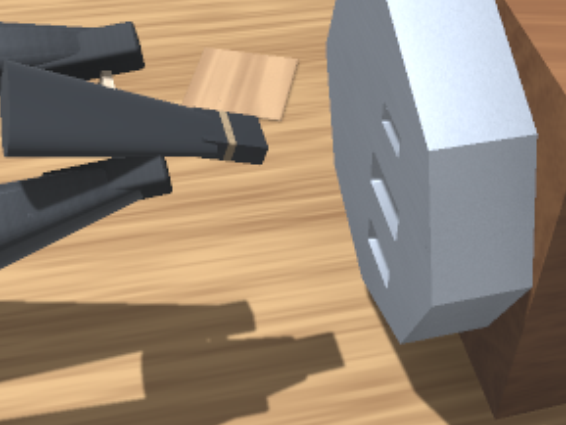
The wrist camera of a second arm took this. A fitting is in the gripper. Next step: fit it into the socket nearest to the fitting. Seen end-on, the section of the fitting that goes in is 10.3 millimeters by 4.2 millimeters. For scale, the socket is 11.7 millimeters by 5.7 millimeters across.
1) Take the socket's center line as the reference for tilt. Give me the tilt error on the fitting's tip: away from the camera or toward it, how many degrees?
Away from the camera, 14°
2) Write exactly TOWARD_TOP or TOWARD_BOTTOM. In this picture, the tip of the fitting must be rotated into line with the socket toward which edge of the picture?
TOWARD_TOP
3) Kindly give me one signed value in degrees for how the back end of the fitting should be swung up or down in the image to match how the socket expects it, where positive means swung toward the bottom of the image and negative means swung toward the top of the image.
+15°
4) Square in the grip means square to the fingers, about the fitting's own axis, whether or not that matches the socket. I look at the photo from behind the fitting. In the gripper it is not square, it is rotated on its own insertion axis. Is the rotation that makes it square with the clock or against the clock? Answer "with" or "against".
with
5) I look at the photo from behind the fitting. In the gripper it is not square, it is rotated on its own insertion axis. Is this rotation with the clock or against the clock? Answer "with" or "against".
against
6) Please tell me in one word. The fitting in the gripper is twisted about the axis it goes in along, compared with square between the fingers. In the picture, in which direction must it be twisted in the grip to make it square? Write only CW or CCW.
CW
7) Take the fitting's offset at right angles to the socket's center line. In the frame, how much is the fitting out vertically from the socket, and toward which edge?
1.6 mm, toward the top edge
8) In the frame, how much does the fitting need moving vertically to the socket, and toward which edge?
1.6 mm, toward the bottom edge
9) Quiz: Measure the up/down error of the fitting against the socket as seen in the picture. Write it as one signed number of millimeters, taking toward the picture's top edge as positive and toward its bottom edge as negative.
+1.6 mm
